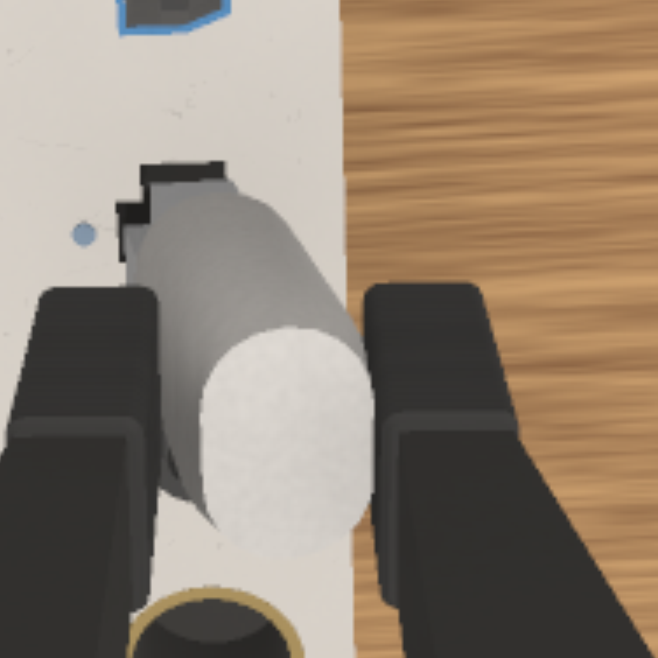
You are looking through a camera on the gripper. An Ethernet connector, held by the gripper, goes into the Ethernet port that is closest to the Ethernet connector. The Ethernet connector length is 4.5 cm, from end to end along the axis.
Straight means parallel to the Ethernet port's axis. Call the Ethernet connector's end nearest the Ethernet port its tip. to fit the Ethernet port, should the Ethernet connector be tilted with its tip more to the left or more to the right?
right
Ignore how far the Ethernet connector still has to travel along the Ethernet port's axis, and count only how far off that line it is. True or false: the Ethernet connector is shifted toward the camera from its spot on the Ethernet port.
True
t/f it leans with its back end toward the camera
true
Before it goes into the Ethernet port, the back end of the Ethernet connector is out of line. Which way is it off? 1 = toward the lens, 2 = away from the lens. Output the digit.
1
